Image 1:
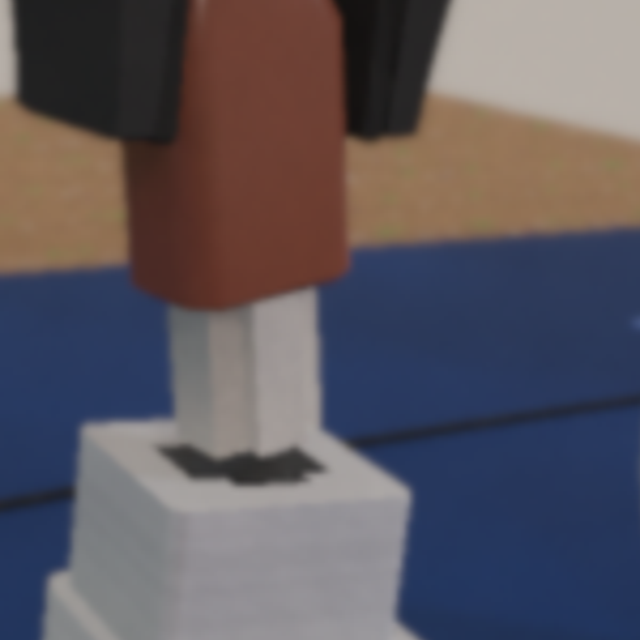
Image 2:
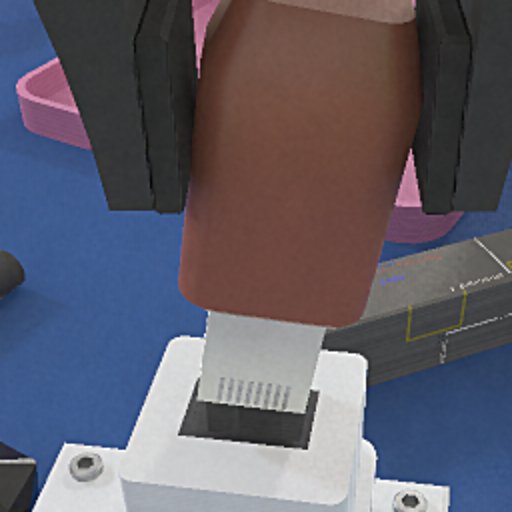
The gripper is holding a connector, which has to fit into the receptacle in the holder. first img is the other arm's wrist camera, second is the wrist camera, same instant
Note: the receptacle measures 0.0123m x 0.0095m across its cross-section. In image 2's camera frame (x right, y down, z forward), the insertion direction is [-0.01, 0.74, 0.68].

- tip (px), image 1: (248, 433)
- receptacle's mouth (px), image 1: (241, 459)
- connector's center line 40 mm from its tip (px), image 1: (225, 2)
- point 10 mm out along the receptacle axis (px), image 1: (252, 356)
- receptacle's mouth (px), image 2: (250, 412)
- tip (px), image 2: (252, 387)
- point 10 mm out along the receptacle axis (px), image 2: (247, 343)
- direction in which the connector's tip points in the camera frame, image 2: [-0.18, 0.71, 0.68]
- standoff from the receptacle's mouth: 2.9 mm
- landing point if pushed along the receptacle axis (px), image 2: (253, 406)
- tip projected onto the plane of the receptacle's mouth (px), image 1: (245, 463)
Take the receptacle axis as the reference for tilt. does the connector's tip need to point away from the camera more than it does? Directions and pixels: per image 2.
no
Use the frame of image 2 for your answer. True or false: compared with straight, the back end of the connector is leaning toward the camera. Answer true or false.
true
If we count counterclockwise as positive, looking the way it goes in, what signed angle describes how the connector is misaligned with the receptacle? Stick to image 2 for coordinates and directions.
9°
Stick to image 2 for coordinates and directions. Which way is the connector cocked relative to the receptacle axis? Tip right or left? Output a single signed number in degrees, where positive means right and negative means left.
-10
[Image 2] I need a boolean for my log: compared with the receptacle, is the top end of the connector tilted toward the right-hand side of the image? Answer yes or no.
yes
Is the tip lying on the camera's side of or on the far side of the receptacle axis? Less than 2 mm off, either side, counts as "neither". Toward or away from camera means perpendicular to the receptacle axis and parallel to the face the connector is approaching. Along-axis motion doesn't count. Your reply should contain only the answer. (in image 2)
neither
